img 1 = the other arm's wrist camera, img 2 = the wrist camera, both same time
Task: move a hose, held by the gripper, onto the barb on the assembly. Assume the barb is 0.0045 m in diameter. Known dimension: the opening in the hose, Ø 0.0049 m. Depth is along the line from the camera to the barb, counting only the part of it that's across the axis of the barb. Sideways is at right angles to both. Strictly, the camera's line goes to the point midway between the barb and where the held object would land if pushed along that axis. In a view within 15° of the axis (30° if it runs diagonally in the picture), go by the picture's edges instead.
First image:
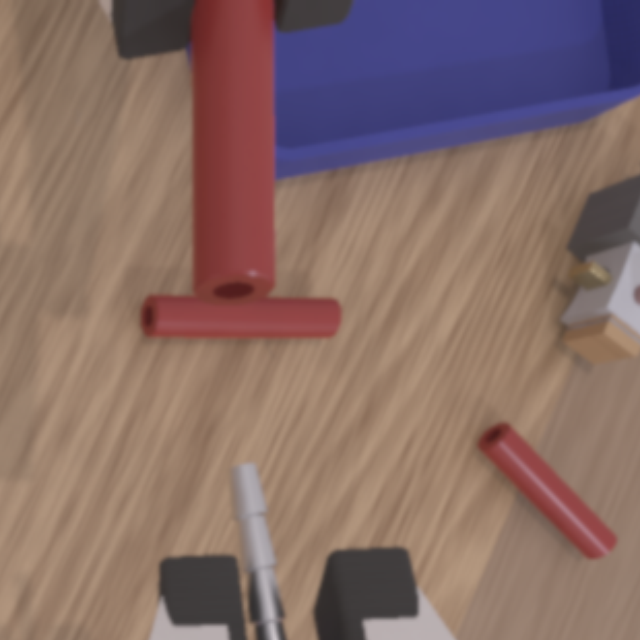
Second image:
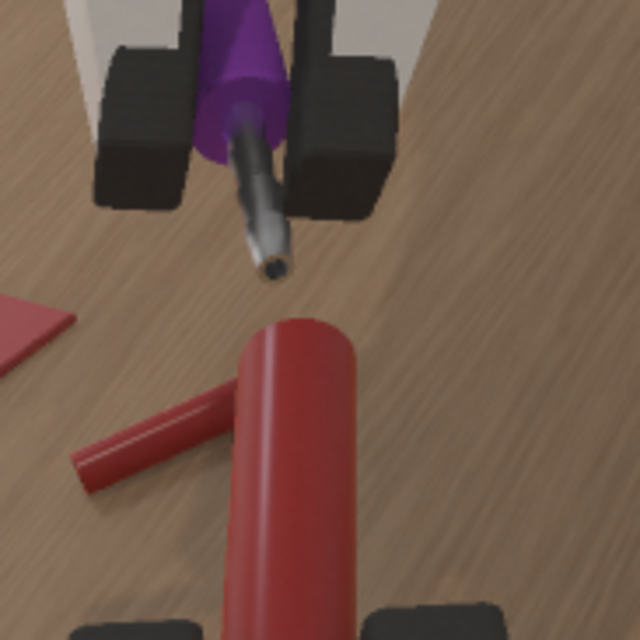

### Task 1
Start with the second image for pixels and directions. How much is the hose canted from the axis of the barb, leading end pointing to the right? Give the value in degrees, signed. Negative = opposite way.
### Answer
9.1
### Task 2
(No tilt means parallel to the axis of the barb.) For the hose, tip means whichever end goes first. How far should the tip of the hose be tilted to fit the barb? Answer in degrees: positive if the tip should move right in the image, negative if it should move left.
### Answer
-9.1°
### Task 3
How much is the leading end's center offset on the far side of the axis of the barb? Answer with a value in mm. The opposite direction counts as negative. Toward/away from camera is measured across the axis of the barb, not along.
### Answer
-5.2
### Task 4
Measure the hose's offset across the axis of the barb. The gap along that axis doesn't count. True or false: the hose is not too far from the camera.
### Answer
True
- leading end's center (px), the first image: x=233, y=290
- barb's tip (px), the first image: x=241, y=467
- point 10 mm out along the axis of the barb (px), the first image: x=228, y=388
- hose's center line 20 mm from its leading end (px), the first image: x=232, y=128
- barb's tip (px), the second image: x=276, y=269
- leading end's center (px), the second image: x=297, y=362
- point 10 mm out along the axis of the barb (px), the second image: x=291, y=334
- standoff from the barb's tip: 20.2 mm
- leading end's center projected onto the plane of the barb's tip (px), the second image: x=265, y=224
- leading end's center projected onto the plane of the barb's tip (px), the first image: x=261, y=456
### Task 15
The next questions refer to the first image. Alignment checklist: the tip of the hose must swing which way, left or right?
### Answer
right
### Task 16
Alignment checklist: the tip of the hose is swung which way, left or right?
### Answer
left
